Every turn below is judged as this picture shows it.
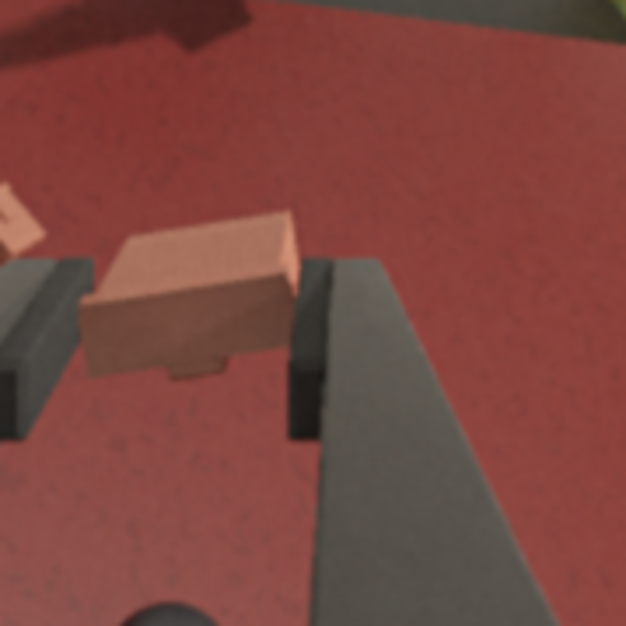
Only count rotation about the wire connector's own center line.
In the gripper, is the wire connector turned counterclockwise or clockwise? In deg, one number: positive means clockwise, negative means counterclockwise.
-9
